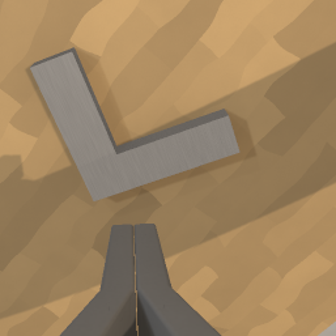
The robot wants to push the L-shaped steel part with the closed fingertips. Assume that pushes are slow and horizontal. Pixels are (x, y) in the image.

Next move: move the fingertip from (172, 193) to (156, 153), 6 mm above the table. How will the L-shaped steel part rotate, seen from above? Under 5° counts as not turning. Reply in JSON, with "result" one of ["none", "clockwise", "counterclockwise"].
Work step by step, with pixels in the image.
In the image, it goes mostly up.
The center of mass is at (125, 137).
The push's line passes right of the center of mass.
Pushing up, right of the center of mass, turns it counterclockwise.
Answer: {"result": "counterclockwise"}
